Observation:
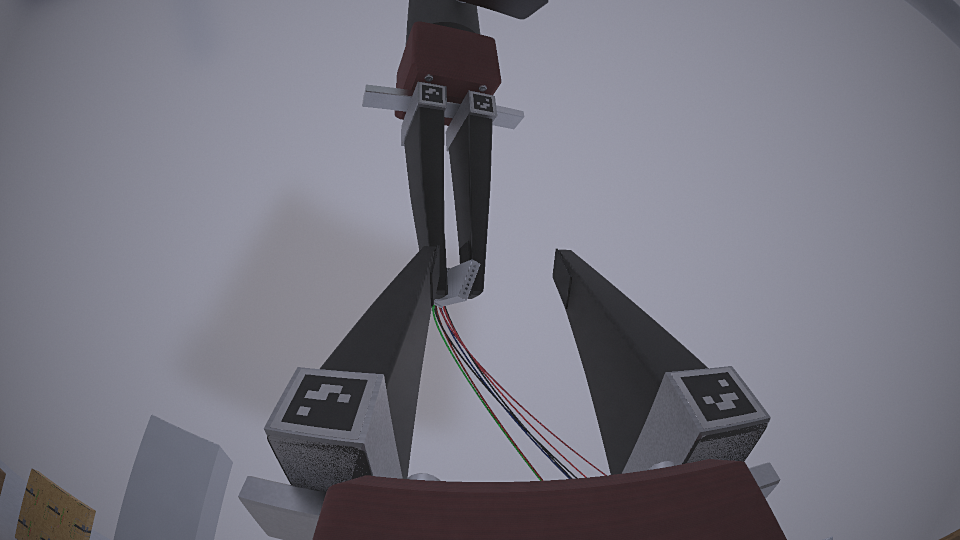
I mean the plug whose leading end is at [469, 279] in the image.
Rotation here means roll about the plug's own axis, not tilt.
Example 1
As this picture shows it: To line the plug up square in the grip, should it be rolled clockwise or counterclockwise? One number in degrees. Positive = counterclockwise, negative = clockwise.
26

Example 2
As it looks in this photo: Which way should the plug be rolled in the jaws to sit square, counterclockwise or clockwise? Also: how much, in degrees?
Counterclockwise, 26 deg

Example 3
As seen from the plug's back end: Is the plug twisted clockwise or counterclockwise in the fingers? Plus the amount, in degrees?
Counterclockwise, 26 deg
